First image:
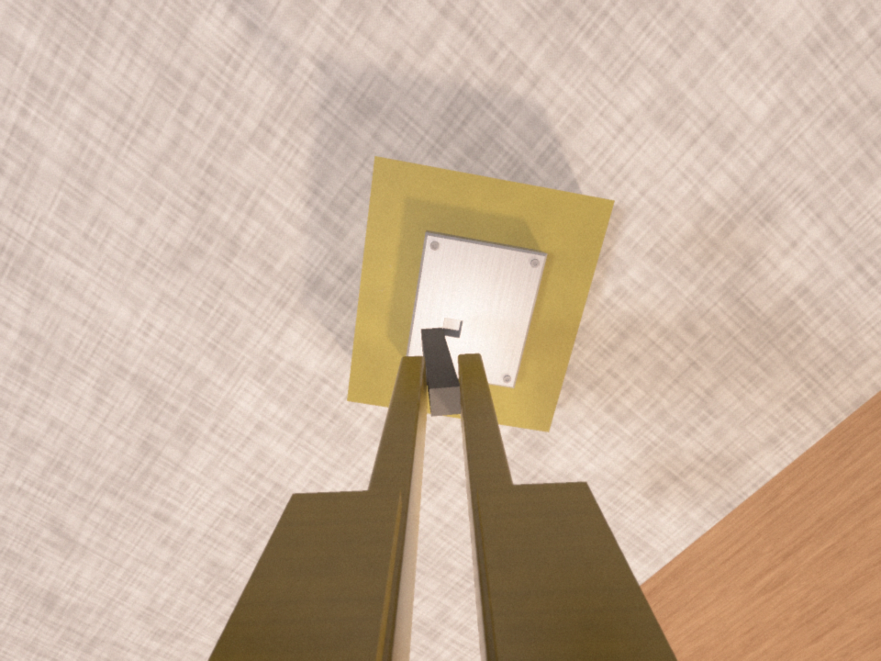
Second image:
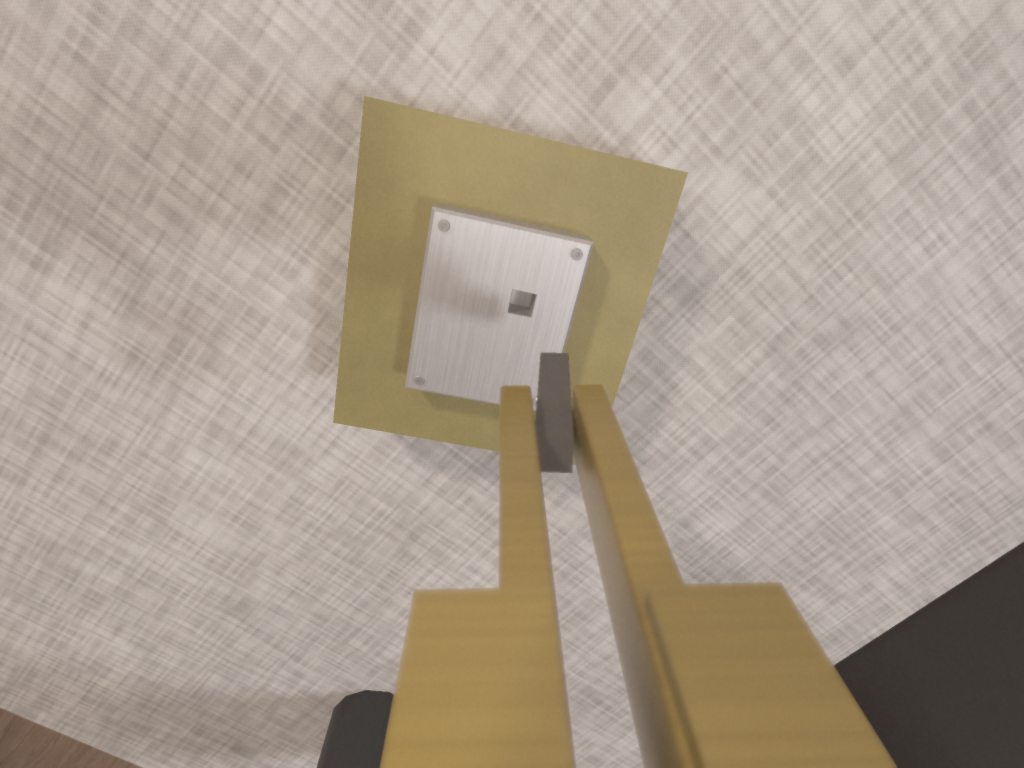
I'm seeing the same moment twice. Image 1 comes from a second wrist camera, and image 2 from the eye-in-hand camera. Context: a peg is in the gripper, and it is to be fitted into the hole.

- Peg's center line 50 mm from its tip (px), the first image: (443, 391)

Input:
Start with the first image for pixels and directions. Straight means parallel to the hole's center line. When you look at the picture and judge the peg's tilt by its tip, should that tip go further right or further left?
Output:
The tip should go further right.
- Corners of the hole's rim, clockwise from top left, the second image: (512, 289), (536, 294), (531, 317), (507, 312)
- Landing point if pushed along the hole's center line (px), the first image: (433, 312)
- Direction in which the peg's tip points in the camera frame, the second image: [0.07, -0.38, 0.92]
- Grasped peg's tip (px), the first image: (432, 338)

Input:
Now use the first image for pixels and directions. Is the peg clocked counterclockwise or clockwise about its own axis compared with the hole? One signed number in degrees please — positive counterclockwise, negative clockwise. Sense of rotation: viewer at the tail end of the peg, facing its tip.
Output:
13

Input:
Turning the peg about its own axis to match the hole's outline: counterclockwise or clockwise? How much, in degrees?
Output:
Clockwise, 13°
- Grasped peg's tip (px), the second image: (554, 365)

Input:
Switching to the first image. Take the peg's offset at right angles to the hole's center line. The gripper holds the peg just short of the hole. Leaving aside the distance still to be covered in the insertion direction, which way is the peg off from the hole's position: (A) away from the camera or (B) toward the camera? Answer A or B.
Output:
B

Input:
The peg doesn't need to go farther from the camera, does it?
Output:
Yes, it does.
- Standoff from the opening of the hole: 41.7 mm
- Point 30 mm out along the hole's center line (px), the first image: (453, 347)
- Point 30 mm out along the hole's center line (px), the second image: (525, 328)
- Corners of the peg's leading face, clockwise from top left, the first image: (420, 328), (442, 327), (443, 347), (422, 349)
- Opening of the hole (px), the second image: (522, 303)
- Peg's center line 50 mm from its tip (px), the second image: (553, 441)
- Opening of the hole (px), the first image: (452, 328)
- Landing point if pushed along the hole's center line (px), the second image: (544, 324)

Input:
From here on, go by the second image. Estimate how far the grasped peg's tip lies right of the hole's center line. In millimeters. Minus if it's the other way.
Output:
7.3

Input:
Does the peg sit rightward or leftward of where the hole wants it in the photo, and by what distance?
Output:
Rightward, 7.3 mm
